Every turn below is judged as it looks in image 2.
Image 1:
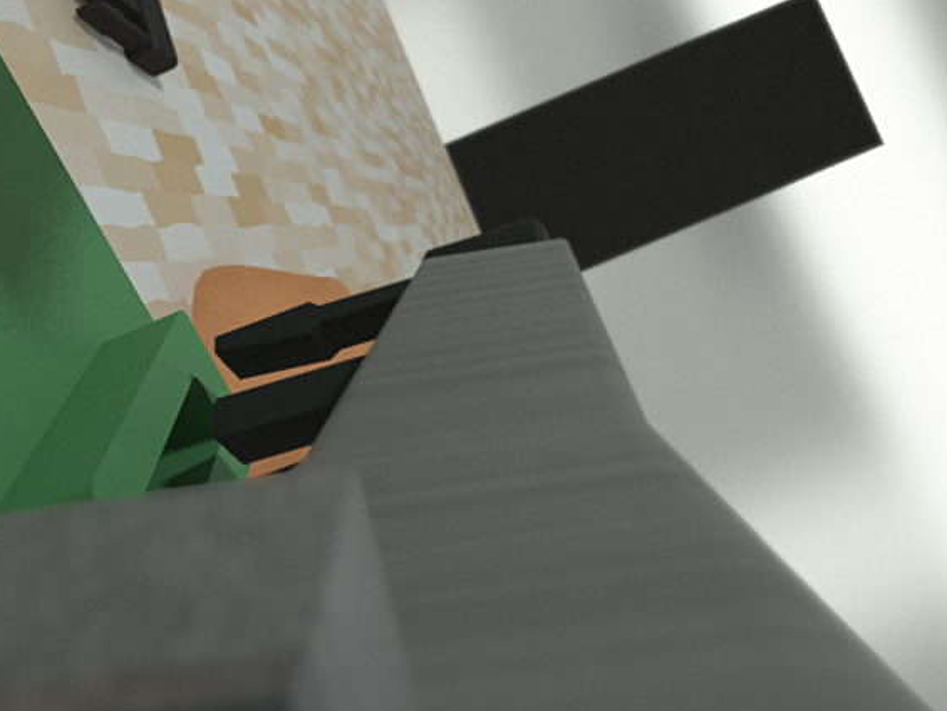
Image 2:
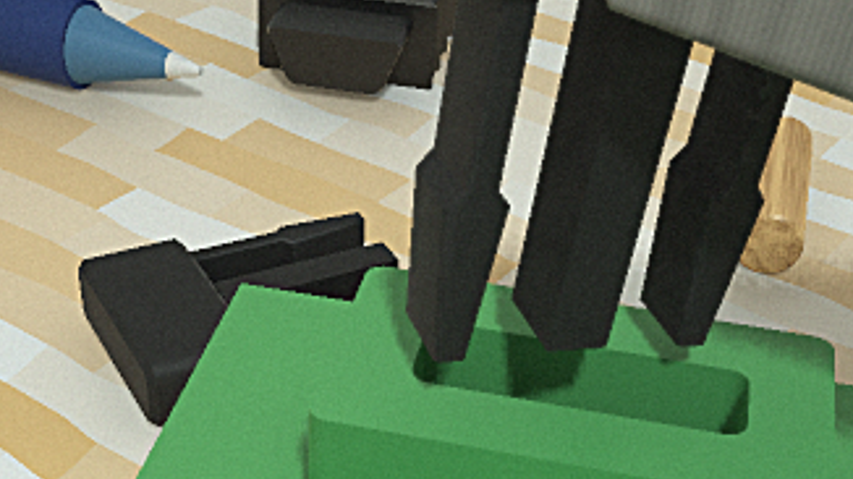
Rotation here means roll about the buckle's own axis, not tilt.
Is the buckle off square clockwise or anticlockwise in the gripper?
Anticlockwise
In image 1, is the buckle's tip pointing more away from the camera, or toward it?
Away
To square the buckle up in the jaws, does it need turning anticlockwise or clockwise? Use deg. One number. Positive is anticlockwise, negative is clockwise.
-28
